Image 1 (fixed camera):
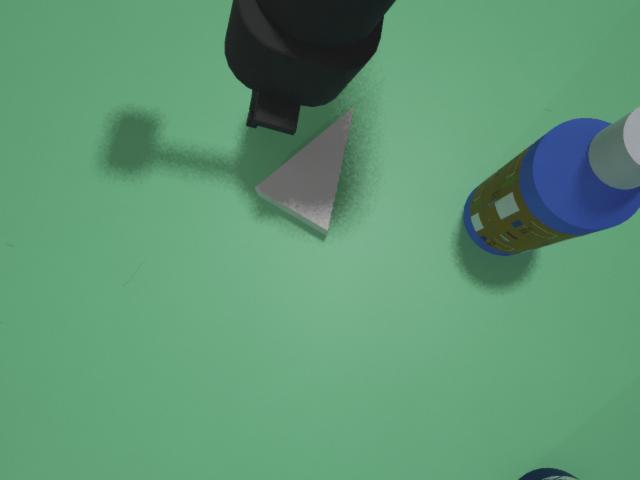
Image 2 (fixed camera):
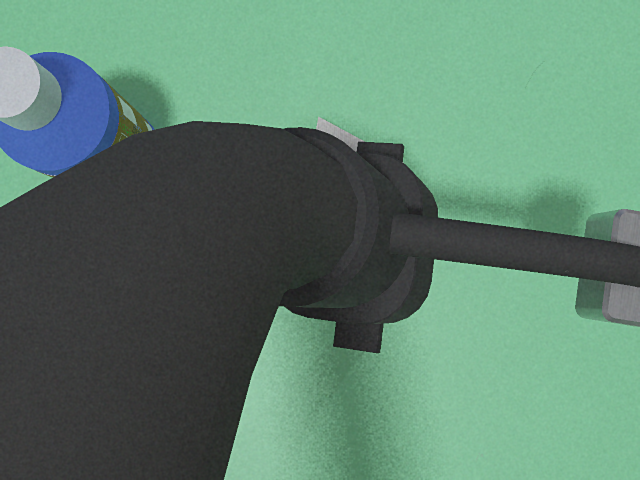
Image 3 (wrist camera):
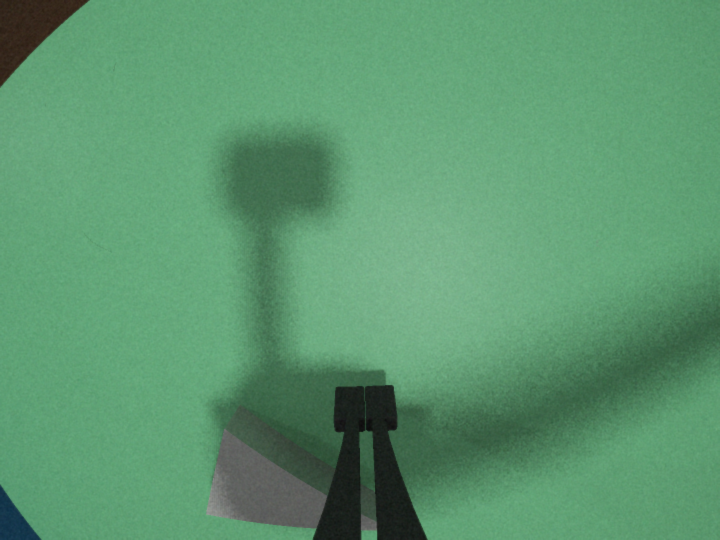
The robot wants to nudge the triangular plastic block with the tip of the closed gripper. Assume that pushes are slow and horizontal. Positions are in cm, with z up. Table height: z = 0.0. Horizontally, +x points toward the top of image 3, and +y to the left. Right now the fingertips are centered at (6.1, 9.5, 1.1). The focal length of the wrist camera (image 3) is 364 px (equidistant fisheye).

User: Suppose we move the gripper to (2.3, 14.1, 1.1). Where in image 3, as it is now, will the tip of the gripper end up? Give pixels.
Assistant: (260, 464)

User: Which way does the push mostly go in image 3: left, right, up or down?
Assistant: left

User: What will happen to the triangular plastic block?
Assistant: It slides, and turns counterclockwise by about 35° (seen from above).

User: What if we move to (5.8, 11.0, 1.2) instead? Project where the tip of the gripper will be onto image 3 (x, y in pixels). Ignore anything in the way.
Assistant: (325, 399)

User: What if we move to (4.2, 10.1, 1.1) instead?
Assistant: (350, 433)

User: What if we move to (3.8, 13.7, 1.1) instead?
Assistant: (263, 438)
